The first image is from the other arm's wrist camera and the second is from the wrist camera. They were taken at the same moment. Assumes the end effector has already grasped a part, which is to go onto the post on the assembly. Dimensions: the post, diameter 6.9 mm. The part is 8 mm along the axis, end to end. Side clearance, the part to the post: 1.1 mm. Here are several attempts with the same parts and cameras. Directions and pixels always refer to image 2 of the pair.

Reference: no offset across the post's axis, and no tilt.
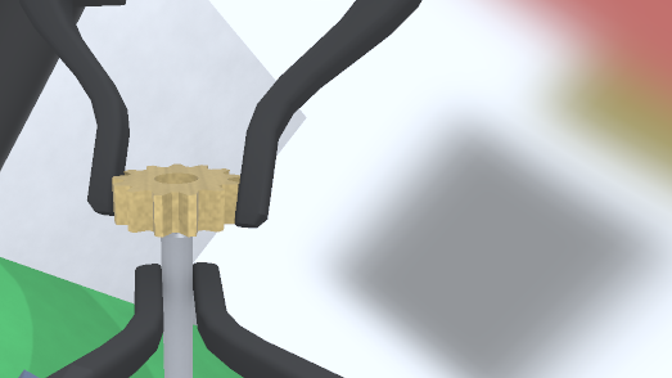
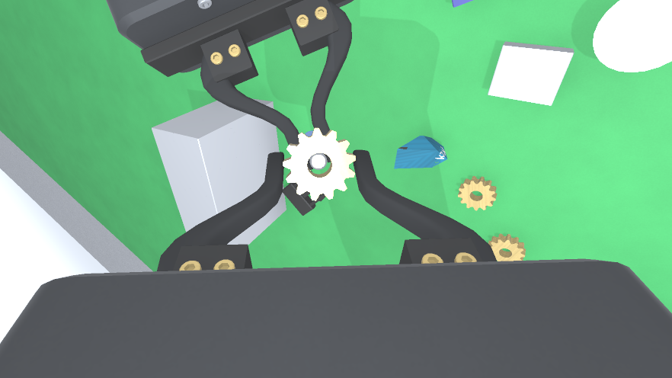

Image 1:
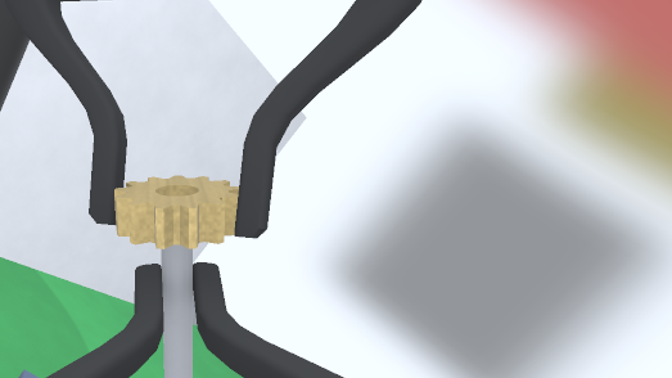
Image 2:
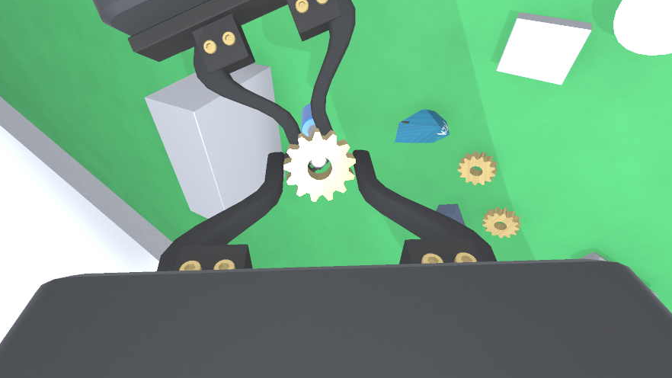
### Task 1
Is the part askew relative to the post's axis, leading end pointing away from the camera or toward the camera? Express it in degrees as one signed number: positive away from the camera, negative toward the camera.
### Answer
0.0

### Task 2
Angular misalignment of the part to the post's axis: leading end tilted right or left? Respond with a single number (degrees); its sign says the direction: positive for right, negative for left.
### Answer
-0.1

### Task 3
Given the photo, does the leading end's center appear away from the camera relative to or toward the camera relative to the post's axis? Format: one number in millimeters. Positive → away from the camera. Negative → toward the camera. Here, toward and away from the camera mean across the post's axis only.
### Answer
0.8
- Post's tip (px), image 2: (318, 160)
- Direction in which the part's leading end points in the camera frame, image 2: [-0.02, -0.34, 0.94]

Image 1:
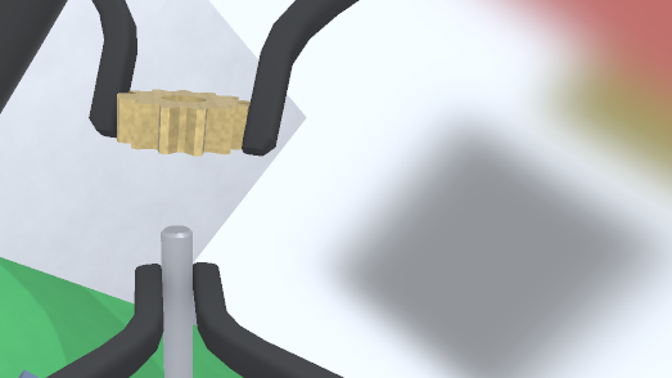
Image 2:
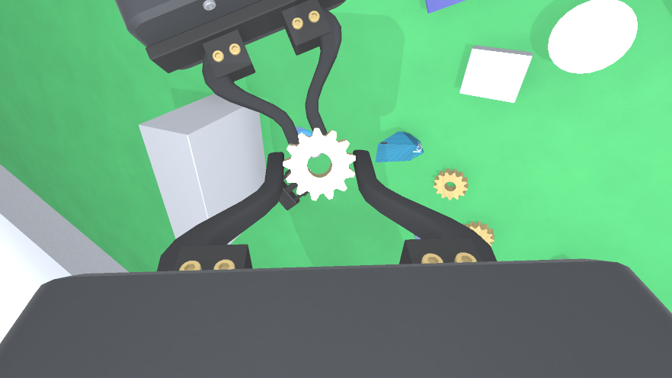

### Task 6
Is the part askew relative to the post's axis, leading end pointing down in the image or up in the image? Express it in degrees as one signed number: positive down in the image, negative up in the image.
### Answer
-0.2

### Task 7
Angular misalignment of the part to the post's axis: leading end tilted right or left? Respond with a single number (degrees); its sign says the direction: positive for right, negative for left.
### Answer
4.2

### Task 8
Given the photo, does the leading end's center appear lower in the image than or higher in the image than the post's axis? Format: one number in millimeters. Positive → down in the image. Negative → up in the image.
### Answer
3.0
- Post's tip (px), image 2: (314, 150)
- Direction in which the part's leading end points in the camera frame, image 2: [-0.02, -0.20, 0.98]

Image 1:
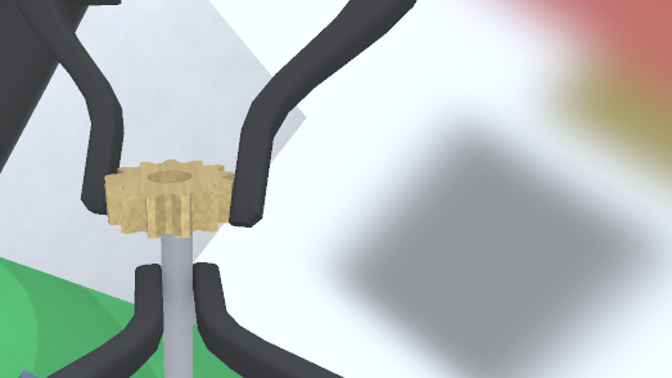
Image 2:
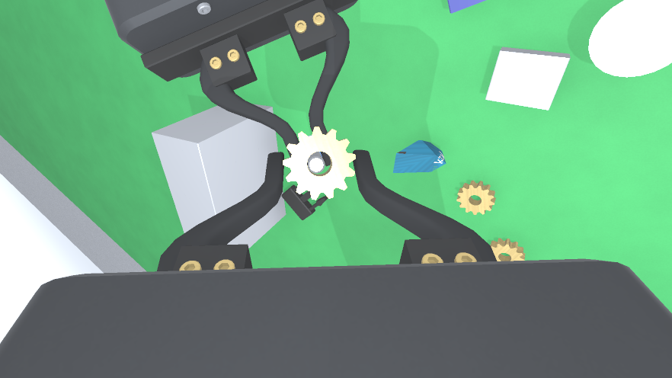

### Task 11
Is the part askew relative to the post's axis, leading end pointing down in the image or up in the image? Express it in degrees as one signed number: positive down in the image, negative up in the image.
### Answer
2.7

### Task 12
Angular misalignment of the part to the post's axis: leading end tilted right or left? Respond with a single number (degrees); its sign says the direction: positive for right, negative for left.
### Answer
0.1

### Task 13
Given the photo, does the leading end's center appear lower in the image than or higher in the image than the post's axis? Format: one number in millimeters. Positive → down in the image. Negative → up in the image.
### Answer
-1.4
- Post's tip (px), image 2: (316, 164)
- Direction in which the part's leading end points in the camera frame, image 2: [-0.01, -0.13, 0.99]
